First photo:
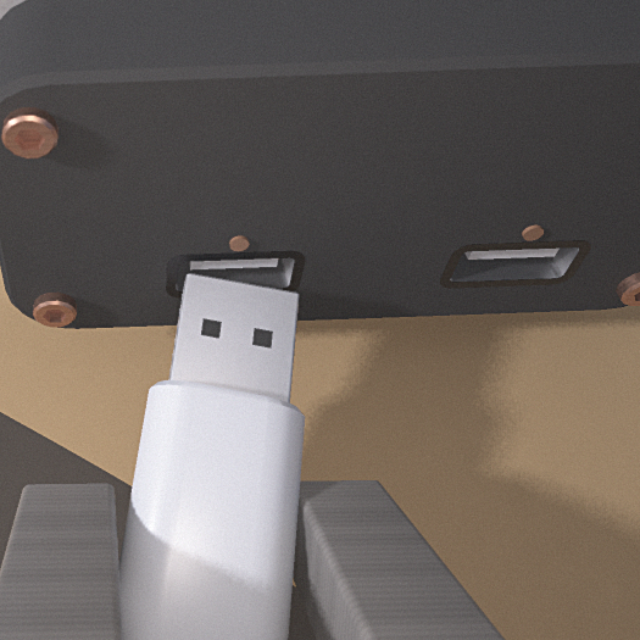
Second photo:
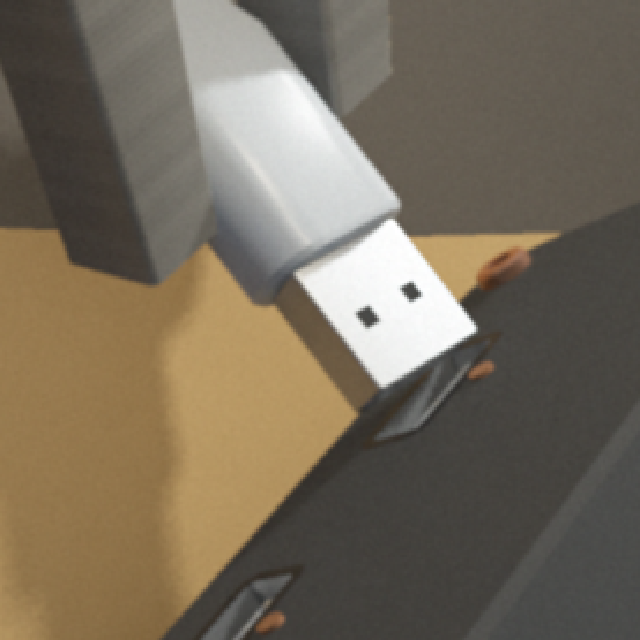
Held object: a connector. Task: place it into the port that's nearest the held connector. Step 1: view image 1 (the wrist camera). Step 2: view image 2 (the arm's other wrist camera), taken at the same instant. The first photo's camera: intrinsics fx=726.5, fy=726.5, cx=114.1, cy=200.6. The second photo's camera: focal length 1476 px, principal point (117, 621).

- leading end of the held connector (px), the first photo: (240, 289)
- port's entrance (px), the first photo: (234, 275)
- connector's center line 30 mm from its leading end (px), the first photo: (201, 597)
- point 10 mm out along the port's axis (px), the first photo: (248, 352)
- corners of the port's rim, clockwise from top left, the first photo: (177, 261), (295, 257), (288, 287), (175, 291)
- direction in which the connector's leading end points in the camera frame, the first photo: [0.19, -0.88, 0.44]
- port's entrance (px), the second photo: (432, 389)
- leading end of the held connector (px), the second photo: (418, 373)
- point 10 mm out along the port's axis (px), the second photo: (366, 291)
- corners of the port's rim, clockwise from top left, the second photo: (447, 354), (493, 338), (417, 428), (371, 442)
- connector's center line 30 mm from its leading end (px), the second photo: (202, 90)
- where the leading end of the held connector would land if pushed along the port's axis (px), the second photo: (430, 392)
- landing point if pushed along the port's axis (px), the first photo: (237, 274)
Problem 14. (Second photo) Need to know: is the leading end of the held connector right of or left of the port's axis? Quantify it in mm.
0 mm
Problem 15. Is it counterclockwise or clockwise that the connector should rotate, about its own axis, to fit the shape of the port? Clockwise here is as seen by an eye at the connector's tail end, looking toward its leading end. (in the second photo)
counterclockwise
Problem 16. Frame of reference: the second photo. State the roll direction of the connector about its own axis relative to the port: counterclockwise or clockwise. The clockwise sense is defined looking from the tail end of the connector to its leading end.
clockwise
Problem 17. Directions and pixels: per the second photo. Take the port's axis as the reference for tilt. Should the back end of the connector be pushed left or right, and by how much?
Right, 3°
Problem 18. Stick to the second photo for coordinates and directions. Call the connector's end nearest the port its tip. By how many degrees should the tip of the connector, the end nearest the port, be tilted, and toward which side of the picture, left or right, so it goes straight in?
3° to the left
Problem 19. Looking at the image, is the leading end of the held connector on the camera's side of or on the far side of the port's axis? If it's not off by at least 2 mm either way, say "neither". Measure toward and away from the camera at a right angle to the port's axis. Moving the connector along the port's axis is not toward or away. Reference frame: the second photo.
neither
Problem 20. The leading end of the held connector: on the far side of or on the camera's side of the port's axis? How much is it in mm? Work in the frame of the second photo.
0 mm
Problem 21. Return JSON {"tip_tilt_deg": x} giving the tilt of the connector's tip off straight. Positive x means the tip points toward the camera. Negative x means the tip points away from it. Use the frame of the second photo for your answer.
{"tip_tilt_deg": 22}
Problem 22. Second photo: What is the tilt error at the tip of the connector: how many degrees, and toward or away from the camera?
22° toward the camera
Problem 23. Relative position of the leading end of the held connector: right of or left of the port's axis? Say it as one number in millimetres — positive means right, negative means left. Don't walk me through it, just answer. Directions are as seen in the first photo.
0
